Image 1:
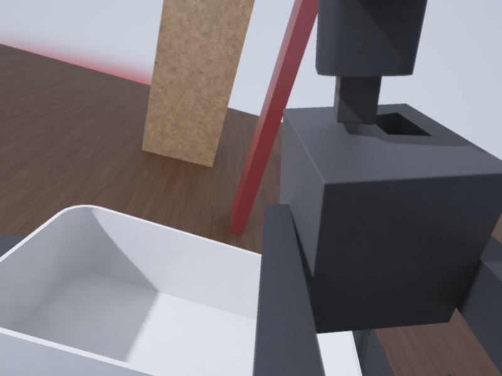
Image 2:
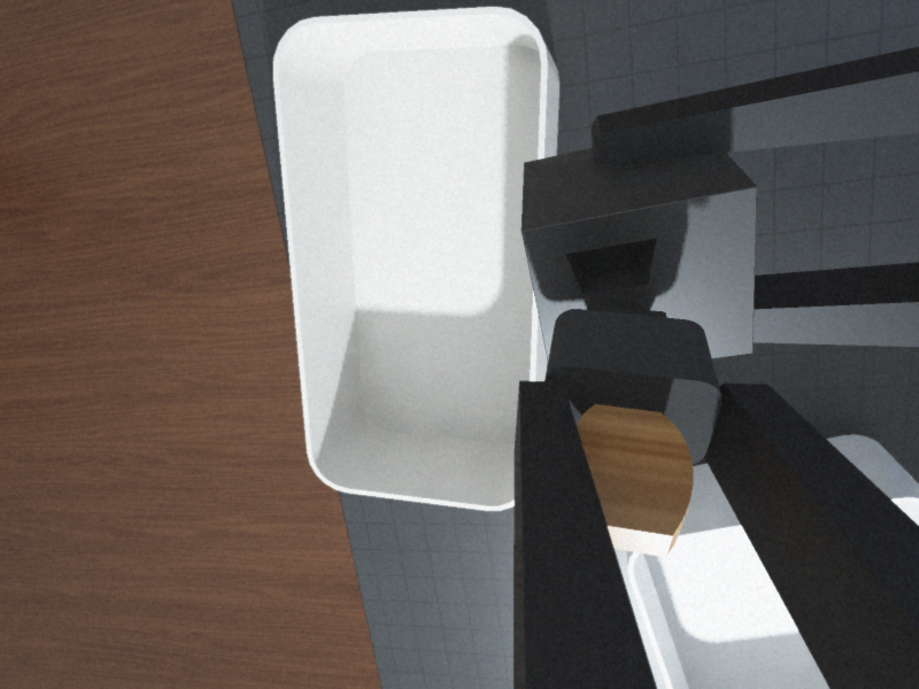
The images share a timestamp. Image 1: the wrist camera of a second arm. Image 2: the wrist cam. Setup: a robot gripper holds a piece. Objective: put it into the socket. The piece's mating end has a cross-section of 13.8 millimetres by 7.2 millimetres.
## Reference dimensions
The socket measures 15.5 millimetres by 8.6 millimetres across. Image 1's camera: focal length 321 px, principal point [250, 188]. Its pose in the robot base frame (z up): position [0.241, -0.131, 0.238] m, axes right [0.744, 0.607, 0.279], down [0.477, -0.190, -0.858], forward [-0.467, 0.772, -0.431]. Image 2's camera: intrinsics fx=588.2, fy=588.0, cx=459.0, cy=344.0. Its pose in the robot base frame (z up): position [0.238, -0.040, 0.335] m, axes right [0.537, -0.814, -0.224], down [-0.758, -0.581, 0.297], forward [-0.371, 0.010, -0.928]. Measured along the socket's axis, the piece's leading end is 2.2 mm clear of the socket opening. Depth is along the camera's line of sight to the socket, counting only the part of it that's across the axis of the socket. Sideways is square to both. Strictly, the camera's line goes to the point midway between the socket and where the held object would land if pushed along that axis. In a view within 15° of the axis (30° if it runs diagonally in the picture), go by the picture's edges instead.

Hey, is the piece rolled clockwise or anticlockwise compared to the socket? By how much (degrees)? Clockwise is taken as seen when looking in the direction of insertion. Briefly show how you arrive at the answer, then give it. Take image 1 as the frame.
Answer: Across its tip, its midline runs from [335, 117] to [368, 117]
Matched to the socket, that would run from [336, 118] to [366, 116]
So it's rolled about 14° clockwise
Answer: Clockwise, 14 degrees

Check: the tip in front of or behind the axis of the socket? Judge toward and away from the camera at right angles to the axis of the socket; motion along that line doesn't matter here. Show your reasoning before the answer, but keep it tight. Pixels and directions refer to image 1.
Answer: Image 1: tip at [351, 117], socket at [394, 124]
Image 2: tip at [623, 323], socket at [612, 268]
Let g be the gap along the axis, d the offset away from image 1's camera, and s the offset to the right in image 1
s ≈ -9.2 mm
In image 1 it looks 0.3 mm out along the axis: 0.95 g + 0.32 d + 0.02 s = 0.3
In image 2 it looks -0.6 mm across the axis (right is positive): -0.84 d + 0.54 s = -0.6
Solving: g = 2.3 mm, d = -5.2 mm
Answer: In front

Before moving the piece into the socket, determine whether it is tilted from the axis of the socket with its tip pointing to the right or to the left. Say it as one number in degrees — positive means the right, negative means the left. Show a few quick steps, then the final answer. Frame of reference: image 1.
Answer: Tip at [351, 117]
20 mm back along its center line: [363, 13]
If it were straight, that would be at [367, 13]
The difference has a component of 4.9 px to the left
At about 5.55 px/mm, that's 4.9 / 5.55 = 0.9 mm
Its tail end leans asin(0.9 / 20) = 3° that way, so its tip points to the right
Answer: 3

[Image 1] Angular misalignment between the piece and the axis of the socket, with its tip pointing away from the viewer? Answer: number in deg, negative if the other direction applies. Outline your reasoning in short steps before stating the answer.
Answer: If it were straight, the piece would be seen about 72° from end-on
It's seen about 77° from end-on
Its tail end leans 77 - 72 = 5° away from the viewer, so its tip points toward the viewer
Answer: -5

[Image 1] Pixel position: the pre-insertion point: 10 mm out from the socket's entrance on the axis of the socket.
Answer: [405, 78]

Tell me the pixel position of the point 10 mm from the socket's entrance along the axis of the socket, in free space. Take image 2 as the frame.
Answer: [619, 295]

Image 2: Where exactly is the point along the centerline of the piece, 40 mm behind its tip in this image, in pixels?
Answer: [627, 490]

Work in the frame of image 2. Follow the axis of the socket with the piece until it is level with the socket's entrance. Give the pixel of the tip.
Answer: [621, 317]

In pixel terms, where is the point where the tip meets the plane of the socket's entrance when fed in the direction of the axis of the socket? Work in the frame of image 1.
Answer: [350, 127]

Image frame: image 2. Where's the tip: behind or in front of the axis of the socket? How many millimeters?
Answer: Behind, 10.5 mm

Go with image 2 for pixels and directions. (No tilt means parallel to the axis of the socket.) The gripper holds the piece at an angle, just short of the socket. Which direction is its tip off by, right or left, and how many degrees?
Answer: Right, 6 degrees

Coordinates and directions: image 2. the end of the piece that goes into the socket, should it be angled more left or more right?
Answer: left
